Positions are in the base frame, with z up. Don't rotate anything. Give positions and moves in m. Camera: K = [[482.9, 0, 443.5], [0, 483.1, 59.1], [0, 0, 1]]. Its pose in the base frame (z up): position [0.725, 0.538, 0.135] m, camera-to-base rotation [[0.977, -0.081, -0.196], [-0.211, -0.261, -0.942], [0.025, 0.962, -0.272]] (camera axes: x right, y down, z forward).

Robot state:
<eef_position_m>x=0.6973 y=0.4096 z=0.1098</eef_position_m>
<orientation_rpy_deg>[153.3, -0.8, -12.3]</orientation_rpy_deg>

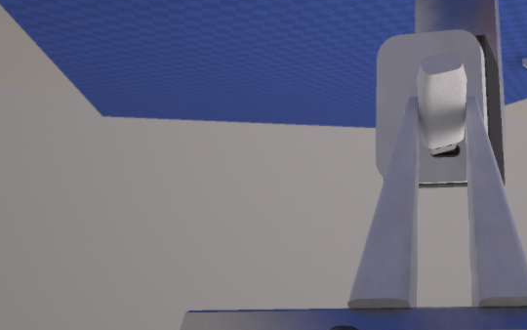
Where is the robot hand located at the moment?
x=0.6973 y=0.4096 z=0.1098

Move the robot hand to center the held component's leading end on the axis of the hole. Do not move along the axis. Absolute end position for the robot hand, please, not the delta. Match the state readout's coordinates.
x=0.6961 y=0.4096 z=0.1095
